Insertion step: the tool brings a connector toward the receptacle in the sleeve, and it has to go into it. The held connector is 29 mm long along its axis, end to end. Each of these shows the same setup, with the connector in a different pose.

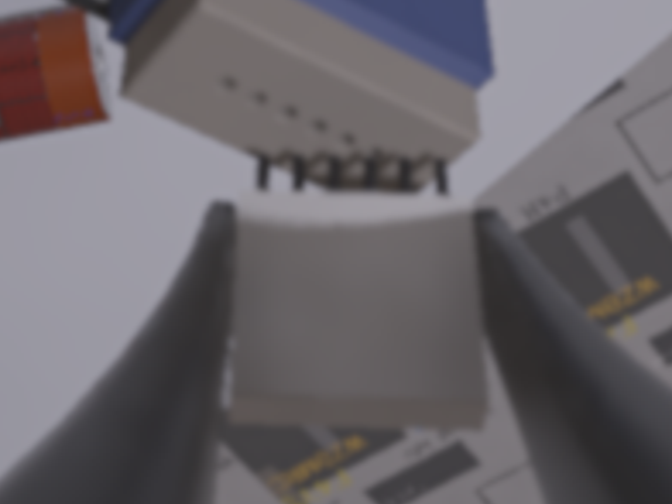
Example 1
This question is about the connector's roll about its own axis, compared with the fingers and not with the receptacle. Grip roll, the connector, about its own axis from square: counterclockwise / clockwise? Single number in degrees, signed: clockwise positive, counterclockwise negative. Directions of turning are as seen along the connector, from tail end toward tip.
0
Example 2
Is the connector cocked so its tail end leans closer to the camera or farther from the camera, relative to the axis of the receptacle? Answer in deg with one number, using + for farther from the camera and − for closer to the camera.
-1
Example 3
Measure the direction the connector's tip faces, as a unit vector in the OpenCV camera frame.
[0.04, -0.69, 0.73]

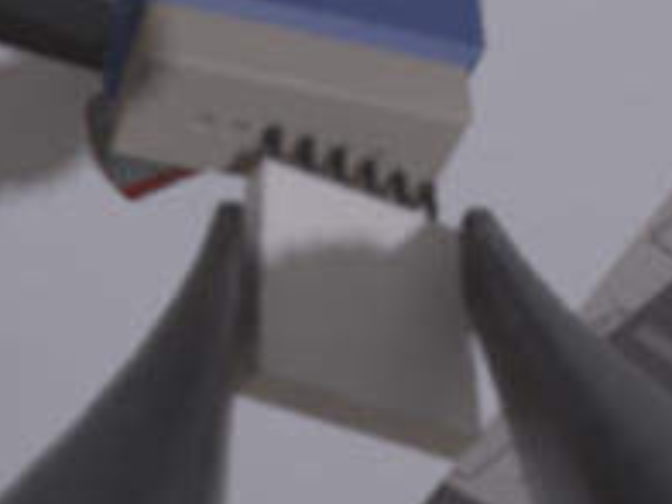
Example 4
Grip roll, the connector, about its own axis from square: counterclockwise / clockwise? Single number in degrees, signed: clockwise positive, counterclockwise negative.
27
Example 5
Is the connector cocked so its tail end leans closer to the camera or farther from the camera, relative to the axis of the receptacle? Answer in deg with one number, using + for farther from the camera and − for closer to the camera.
0
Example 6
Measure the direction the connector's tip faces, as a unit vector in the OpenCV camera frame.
[0.03, -0.71, 0.70]

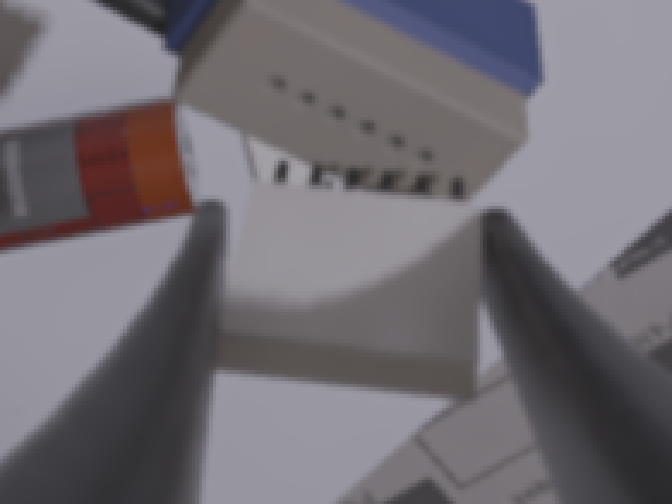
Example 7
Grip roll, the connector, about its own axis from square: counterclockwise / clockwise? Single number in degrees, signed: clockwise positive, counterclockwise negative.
1
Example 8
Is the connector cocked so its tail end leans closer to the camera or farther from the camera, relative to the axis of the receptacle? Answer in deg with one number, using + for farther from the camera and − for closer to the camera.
-10
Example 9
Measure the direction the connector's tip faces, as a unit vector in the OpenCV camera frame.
[0.15, -0.49, 0.86]

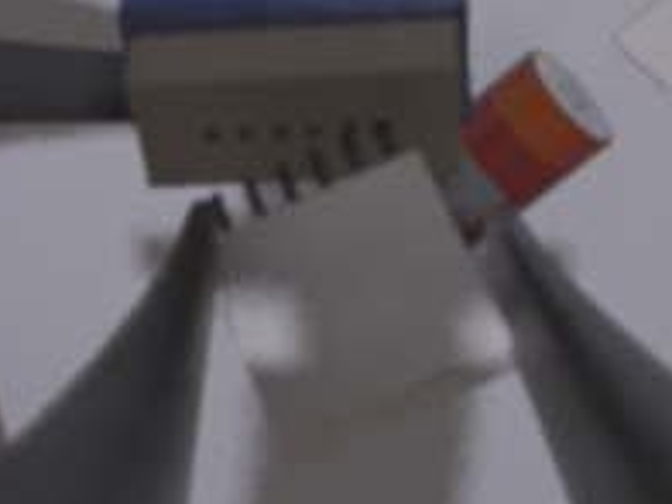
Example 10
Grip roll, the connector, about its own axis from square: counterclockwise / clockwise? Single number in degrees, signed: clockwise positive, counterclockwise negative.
-18
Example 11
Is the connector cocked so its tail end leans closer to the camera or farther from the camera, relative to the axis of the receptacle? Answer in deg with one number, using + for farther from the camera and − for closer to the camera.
3
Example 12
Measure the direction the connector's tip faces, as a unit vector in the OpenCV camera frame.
[-0.28, -0.67, 0.68]

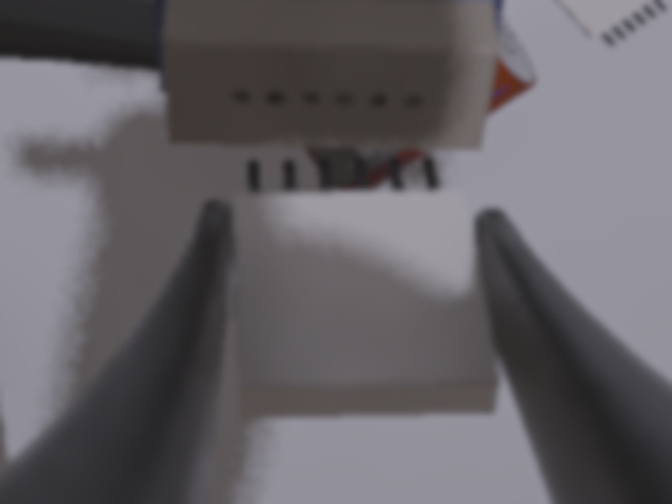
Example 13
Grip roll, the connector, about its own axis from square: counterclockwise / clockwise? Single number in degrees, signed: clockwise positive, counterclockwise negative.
0
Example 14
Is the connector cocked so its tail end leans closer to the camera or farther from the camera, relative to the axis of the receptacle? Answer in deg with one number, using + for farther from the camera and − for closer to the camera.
-6
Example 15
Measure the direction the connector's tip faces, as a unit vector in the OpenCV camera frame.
[-0.03, -0.63, 0.77]

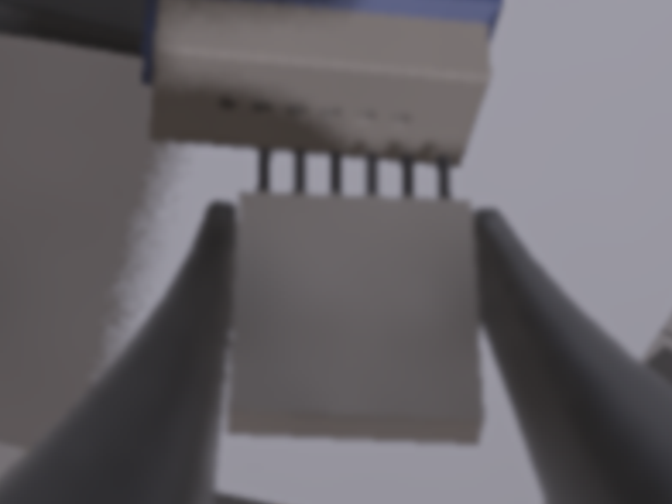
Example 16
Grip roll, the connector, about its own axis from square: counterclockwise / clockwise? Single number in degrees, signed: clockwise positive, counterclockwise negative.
0
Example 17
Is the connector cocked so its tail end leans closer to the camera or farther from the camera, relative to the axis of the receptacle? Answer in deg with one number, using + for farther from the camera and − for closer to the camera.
0
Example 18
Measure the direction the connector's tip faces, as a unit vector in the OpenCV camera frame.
[0.05, -0.76, 0.64]

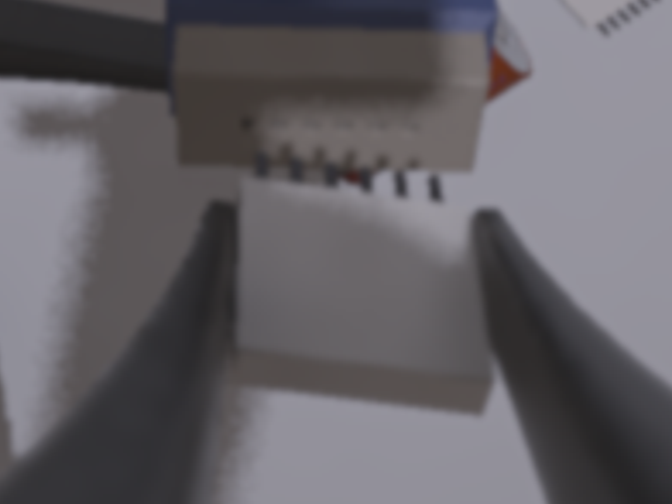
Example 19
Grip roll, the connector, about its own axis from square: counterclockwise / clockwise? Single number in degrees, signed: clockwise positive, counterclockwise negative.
8
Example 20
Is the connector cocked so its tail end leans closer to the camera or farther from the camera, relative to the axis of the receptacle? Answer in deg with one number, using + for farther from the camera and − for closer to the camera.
-13
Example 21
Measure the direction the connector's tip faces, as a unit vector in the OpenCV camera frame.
[0.02, -0.56, 0.83]

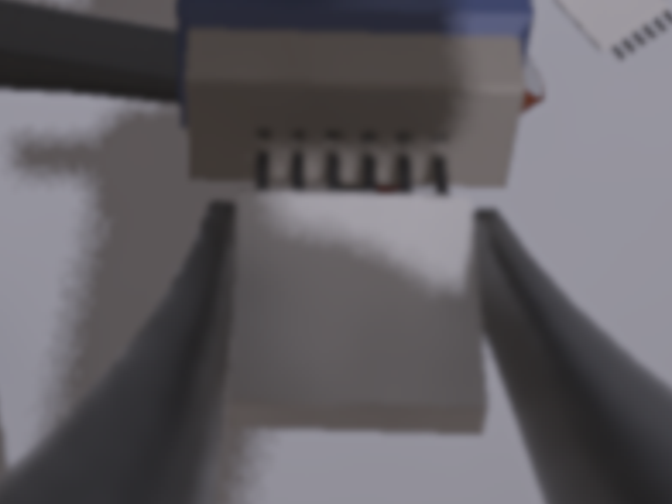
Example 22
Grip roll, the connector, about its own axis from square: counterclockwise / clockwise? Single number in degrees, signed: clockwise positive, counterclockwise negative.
0
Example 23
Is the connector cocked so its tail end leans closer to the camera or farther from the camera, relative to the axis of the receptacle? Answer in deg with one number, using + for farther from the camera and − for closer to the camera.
0
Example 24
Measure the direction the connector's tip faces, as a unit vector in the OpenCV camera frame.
[0.03, -0.71, 0.70]
